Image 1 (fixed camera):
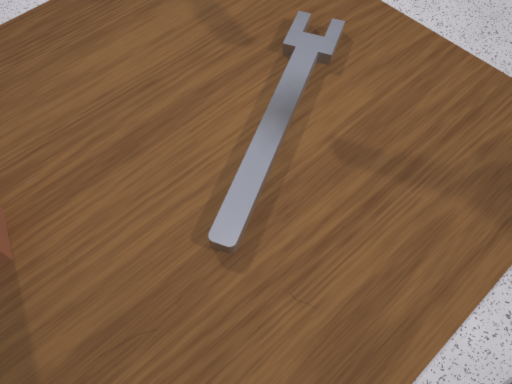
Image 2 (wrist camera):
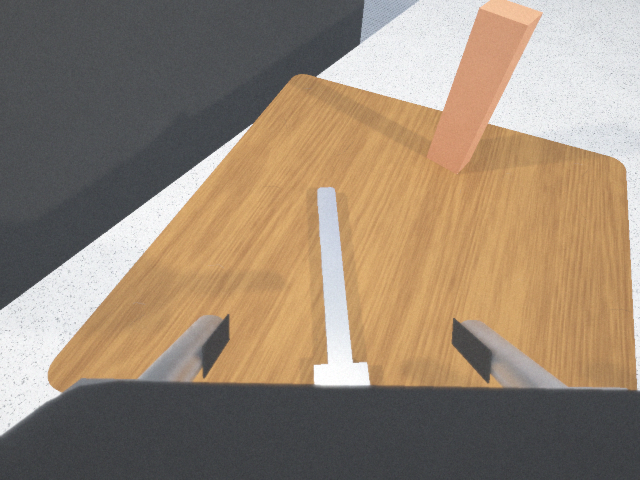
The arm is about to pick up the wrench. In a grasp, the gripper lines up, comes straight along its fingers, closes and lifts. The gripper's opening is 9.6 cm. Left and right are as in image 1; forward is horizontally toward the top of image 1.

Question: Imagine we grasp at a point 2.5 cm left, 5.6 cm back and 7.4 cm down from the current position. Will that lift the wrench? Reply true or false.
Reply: true
